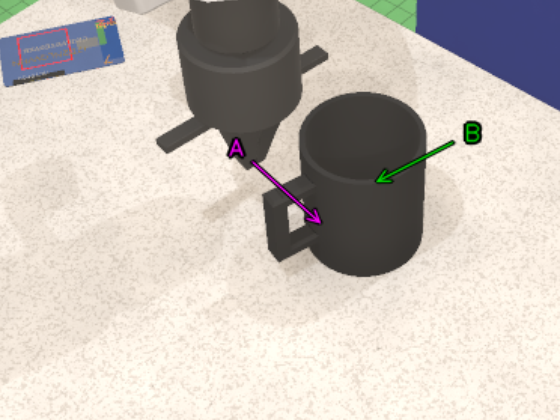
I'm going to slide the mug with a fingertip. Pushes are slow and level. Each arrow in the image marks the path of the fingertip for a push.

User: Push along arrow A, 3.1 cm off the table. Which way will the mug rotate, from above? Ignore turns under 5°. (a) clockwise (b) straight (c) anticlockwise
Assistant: c
